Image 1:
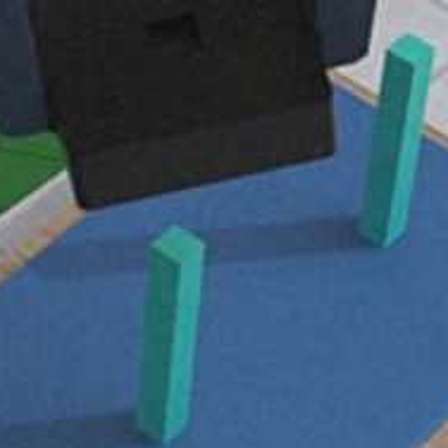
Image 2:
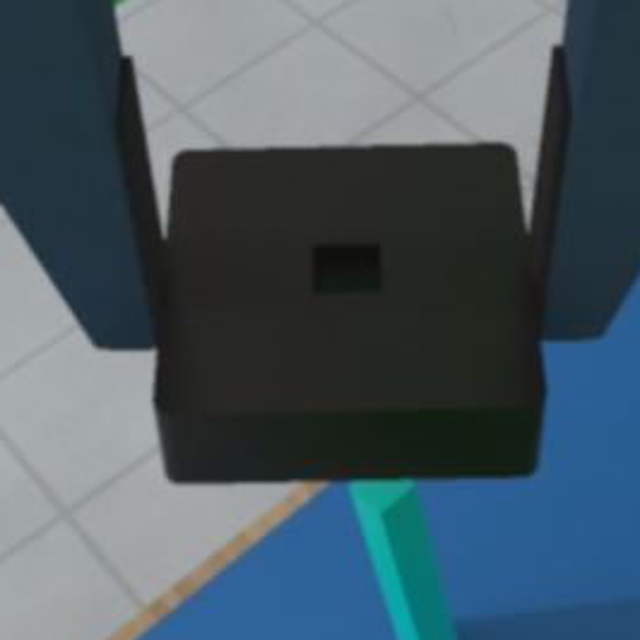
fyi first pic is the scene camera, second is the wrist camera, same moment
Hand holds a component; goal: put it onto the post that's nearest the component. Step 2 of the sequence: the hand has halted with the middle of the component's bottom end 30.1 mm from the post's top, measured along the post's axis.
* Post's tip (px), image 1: [177, 244]
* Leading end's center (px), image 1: [181, 92]
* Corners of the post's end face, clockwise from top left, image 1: [150, 244], [174, 224], [204, 243], [180, 263]
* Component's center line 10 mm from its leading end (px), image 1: [174, 43]
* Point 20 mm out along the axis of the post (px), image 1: [186, 149]
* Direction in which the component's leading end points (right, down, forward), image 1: [0.07, 0.56, 0.83]
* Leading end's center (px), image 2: [348, 342]
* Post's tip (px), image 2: [382, 485]
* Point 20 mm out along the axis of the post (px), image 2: [353, 388]
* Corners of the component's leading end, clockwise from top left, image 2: [182, 224], [509, 217], [540, 479], [163, 487]
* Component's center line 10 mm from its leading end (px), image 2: [347, 280]
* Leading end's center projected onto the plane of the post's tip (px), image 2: [392, 494]
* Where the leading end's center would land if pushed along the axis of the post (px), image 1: [168, 237]
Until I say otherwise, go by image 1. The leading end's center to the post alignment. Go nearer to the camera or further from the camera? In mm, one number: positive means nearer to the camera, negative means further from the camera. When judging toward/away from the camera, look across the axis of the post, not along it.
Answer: 1.2
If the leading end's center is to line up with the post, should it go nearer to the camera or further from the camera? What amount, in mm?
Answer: Nearer, 1.2 mm
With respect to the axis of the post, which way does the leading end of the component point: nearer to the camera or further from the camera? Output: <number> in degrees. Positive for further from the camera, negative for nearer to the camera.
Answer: 4.2
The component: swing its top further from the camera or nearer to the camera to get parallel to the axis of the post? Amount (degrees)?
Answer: Further, 4.2°
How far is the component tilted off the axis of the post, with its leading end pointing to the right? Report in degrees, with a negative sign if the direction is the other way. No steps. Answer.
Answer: 8.8
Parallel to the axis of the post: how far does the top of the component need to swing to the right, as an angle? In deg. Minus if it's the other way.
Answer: 8.8
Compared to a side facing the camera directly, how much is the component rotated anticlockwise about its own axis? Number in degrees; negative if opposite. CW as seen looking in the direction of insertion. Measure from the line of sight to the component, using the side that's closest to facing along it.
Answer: 7.2
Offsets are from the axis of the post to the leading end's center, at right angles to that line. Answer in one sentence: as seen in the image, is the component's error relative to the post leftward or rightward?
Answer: Its error is leftward.
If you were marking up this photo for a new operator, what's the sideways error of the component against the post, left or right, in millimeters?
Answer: Left, 1.6 mm
